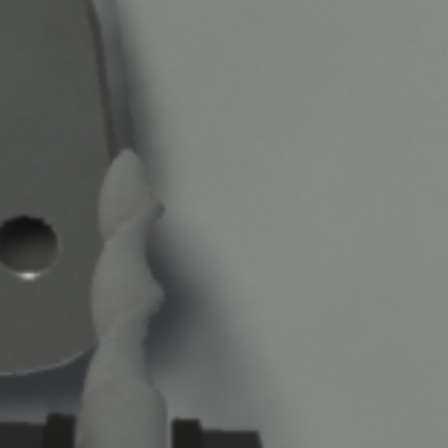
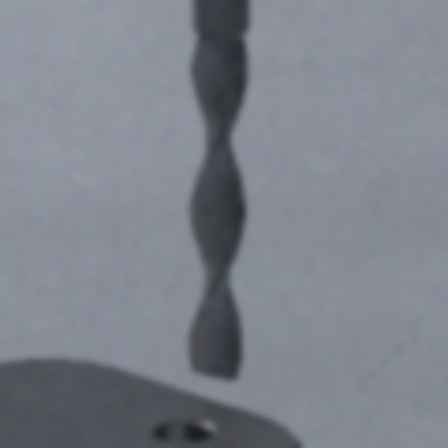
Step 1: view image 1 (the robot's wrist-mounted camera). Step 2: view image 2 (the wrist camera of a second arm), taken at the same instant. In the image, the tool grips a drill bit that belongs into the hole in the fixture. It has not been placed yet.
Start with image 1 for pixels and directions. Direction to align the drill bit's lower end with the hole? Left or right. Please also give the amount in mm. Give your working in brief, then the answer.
Leading end at (132,177), hole at (26,246)
Gap along the axis ≈ 1.9 mm
Pushed straight in, it lands at (133,168)
Its miss has a component of 93.6 px right
Scale that way ≈ 10.6 px/mm
Offset = 93.6 / 10.6 = 8.8 mm
Answer: Left, 8.8 mm
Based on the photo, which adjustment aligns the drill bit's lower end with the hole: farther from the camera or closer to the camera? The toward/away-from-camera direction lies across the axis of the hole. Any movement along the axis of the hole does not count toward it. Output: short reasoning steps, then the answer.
Image 1: leading end at (132,177), hole at (26,246)
Image 2: leading end at (214,373), hole at (184,431)
Let g be the gap along the axis, d the offset away from image 1's camera, and s the offset to the right in image 1
s ≈ 8.8 mm
In image 1 it looks -8.1 mm out along the axis: 0.48 g + 0.87 d - 0.06 s = -8.1
In image 2 it looks 6.2 mm out along the axis: 0.94 g - 0.3 d + 0.16 s = 6.2
Solving: g = 2.0 mm, d = -9.8 mm
Answer: Farther
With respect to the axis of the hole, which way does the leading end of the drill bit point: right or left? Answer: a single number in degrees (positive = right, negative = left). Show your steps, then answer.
Leading end at (132,177)
30 mm back along its center line: (126,357)
If it were straight, that would be at (116,355)
The difference has a component of 10.3 px right
At about 13.56 px/mm, that's 10.3 / 13.56 = 0.8 mm
Its tail end leans asin(0.8 / 30) = 2° that way, so its leading end points left
Answer: -2
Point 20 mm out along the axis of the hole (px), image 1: (0,361)
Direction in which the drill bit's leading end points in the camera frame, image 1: [0.01, -0.38, 0.93]
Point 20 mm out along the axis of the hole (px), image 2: (182,245)
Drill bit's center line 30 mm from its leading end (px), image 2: (219,98)
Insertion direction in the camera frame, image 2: [0.05, 0.93, 0.37]
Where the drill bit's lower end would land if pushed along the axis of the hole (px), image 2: (215,390)
